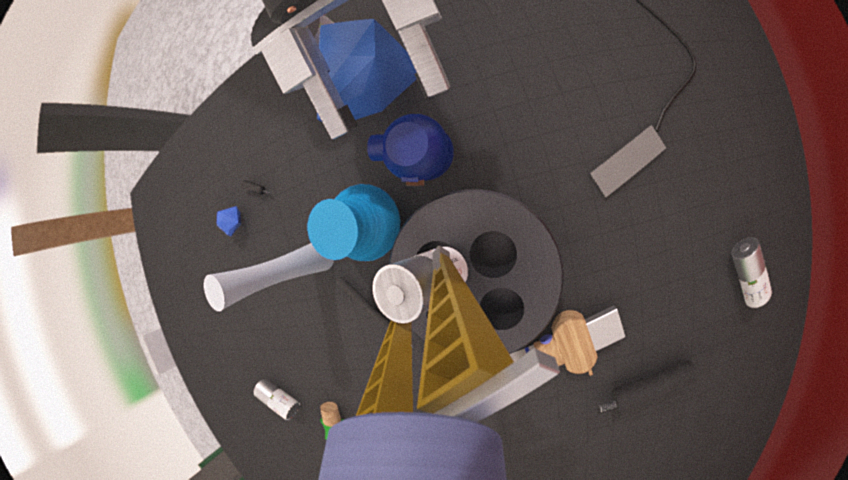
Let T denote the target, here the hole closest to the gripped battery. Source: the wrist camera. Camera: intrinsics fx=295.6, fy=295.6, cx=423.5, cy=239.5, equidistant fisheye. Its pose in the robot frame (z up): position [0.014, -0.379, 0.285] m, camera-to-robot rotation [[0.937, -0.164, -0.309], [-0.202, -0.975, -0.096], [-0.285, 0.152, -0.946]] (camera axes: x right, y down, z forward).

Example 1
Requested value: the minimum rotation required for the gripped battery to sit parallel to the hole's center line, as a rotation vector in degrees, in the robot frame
[3, 13, 0]

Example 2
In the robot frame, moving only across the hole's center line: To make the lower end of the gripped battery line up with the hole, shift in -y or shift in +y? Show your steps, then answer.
Move right ≈ -8.8 mm, along [0.98, -0.21, 0.00]
Move down in the image ≈ -2.0 mm, along [-0.21, -0.98, 0.00]
y: -8.8 × -0.21 + -2.0 × -0.98 = 3.8 mm
Answer: +y

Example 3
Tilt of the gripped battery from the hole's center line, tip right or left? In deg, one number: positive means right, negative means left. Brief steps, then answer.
Tip at [446, 269]
50 mm back along its center line: [407, 289]
If it were straight, that would be at [426, 292]
The difference has a component of 20.2 px left
At about 1.71 px/mm, that's 20.2 / 1.71 = 11.8 mm
Its back end leans asin(11.8 / 50) = 14° that way, so its tip points right
Answer: +14

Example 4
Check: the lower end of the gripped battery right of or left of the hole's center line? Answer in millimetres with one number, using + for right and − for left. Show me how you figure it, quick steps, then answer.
Tip at [446, 269], hole at [437, 263]
Gap along the axis ≈ 8.3 mm
Pushed straight in, it lands at [448, 267]
Its miss has a component of 11.7 px right
Scale that way ≈ 1.32 px/mm
Offset = 11.7 / 1.32 = 8.9 mm
Answer: +8.9

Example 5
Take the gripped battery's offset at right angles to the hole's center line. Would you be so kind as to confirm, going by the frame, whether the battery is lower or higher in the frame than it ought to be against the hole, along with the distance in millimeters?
Lower, 2.0 mm

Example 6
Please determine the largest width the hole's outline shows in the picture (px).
46

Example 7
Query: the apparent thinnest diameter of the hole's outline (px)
43

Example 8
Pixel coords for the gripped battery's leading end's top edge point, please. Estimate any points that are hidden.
[446, 246]

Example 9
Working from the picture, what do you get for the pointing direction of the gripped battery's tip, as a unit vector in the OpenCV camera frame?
[0.50, -0.14, 0.85]

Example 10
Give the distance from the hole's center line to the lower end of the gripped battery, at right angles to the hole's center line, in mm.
9.1
